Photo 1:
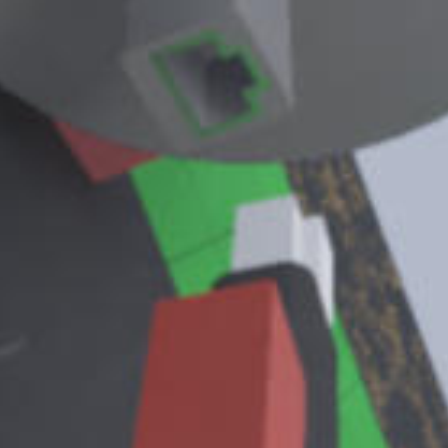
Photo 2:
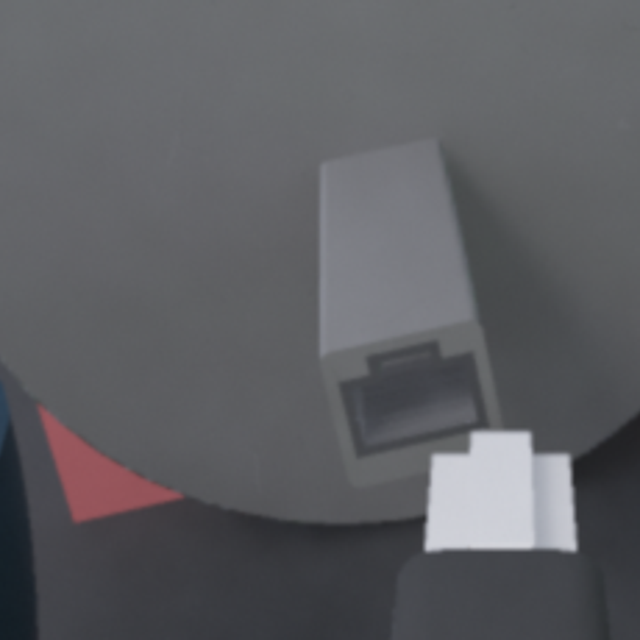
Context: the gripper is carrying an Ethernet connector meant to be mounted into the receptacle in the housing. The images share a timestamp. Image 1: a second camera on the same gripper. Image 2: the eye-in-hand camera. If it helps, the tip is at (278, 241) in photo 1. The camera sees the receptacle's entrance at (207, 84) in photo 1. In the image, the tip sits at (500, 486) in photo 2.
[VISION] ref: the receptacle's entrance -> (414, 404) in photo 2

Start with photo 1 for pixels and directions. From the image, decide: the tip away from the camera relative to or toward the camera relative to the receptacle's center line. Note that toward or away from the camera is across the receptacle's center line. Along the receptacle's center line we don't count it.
away

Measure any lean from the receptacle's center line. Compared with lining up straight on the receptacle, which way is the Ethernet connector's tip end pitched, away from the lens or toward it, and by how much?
Away from the lens, 6°

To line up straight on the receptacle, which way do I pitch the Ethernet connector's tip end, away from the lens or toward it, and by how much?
Toward the lens, 6°

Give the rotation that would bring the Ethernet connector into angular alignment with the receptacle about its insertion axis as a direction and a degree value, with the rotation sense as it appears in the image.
anticlockwise 10 deg

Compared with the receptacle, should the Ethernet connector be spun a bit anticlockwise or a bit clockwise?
anticlockwise
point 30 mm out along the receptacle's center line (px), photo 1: (202, 244)
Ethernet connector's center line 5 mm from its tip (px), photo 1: (277, 267)
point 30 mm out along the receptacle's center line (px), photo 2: (436, 600)
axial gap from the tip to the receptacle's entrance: 25.0 mm
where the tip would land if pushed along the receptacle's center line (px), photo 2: (471, 340)
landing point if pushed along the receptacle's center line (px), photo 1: (275, 110)

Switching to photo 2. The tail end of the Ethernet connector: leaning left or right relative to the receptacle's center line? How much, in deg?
left, 7°

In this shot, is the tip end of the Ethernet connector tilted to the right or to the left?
It's tilted to the right.
